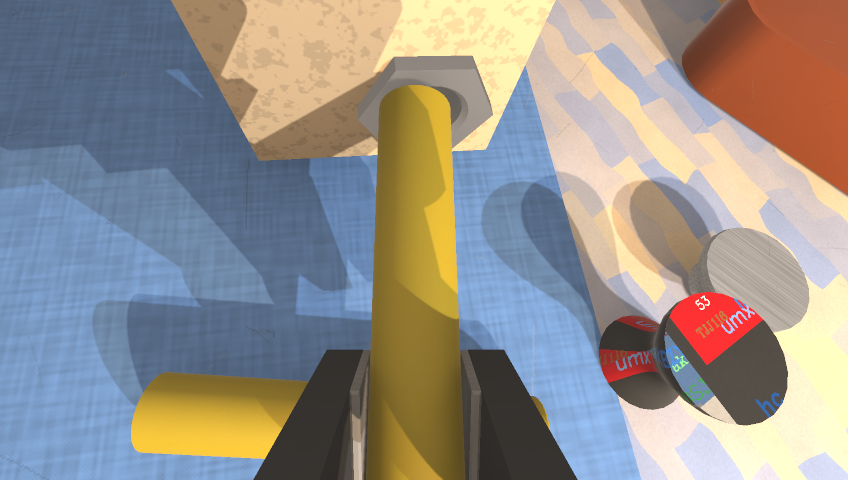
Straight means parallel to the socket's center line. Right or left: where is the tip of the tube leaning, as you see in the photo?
right
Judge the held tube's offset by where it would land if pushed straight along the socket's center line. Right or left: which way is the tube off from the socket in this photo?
It's off to the left.
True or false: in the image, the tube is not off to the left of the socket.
False
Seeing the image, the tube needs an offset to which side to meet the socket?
The right
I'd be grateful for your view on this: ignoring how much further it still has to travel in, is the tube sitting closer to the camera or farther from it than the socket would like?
closer
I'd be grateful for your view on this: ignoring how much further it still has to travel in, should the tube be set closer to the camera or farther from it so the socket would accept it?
farther
